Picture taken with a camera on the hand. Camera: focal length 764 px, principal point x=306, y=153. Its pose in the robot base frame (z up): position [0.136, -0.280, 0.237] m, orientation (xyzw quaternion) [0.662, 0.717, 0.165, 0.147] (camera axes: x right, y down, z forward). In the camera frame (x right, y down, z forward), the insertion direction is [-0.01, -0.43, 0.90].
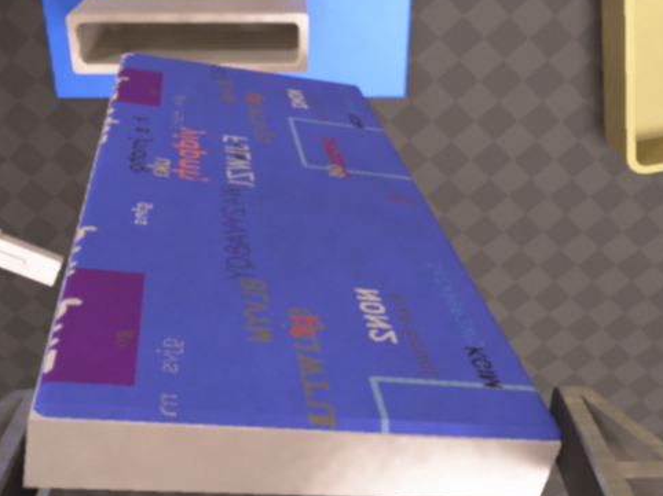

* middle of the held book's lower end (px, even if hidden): x=241, y=88
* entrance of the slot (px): x=189, y=44
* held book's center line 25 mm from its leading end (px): x=248, y=127
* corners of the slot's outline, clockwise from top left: x=75, y=23, x=299, y=22, x=299, y=64, x=81, y=65
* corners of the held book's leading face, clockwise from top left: x=124, y=53, x=357, y=87, x=349, y=120, x=120, y=89
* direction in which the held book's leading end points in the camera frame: [-0.14, -0.42, 0.90]
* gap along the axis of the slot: 20.8 mm
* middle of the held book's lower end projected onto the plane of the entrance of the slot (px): x=247, y=61

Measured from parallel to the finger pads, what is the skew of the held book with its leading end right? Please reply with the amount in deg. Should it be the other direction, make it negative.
-8

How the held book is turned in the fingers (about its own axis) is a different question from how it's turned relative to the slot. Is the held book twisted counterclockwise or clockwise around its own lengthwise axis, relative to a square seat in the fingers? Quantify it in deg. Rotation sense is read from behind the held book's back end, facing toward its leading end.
11 degrees clockwise

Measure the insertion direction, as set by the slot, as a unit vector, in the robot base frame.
[0.00, 0.00, -1.00]

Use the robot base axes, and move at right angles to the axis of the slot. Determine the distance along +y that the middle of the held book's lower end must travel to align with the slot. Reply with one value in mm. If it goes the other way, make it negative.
-15.8

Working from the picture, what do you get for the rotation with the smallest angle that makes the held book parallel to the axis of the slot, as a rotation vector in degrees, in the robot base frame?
[7, 1, 0]

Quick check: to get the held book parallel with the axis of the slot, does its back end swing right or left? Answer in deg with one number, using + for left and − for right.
7

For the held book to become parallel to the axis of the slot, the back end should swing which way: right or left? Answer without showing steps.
left

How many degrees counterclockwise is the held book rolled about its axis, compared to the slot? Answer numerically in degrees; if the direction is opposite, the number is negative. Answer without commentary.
-11

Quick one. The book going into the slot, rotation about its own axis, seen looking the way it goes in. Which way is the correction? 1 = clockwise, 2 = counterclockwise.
2

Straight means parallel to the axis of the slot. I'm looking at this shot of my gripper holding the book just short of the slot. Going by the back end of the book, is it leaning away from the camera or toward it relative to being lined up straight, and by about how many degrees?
Toward the camera, 3°

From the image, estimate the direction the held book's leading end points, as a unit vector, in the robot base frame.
[0.02, -0.13, -0.99]

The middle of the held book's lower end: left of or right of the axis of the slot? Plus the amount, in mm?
16.2 mm right

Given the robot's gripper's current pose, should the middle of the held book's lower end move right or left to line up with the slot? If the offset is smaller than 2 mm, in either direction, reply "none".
left
